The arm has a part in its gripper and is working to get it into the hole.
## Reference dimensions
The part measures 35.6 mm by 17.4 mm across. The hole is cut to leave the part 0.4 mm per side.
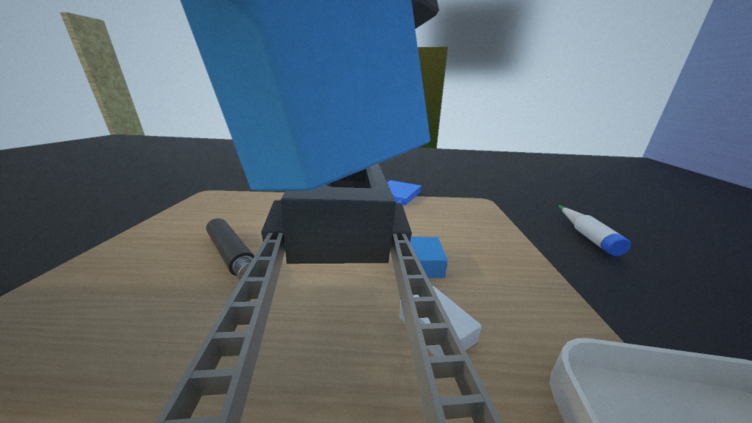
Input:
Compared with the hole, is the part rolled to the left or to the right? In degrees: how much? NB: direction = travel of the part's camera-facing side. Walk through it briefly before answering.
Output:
Across its leading end, its midline runs from (326, 166) to (385, 160)
Matched to the hole, that would run from (313, 172) to (393, 154)
So it's rolled about 44° to the left
Final answer: left, 44 degrees

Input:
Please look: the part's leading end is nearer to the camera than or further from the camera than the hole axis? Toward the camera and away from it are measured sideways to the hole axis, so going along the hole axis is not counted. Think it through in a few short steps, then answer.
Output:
Leading end at (353, 163), hole at (350, 172)
Gap along the axis ≈ 25.0 mm
Pushed straight in, it lands at (349, 263)
Its miss has a component of 80.6 px nearer to the camera
Scale that way ≈ 1.13 px/mm
Offset = 80.6 / 1.13 = 71.3 mm
Final answer: nearer

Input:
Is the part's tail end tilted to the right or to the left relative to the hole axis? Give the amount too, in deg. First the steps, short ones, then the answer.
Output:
Leading end at (353, 163)
20 mm back along its center line: (327, 52)
If it were straight, that would be at (358, 46)
The difference has a component of 31.8 px to the left
At about 5.89 px/mm, that's 31.8 / 5.89 = 5.4 mm
Its tail end leans asin(5.4 / 20) = 16° that way, so its leading end points to the right
Final answer: left, 16 degrees

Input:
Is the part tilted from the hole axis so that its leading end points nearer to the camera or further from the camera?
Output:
nearer

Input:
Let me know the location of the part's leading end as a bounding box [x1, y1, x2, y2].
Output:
[253, 142, 429, 191]

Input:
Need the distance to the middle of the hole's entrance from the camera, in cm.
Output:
12.9 cm

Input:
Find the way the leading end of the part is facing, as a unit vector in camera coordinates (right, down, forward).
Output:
[0.20, 0.93, 0.32]
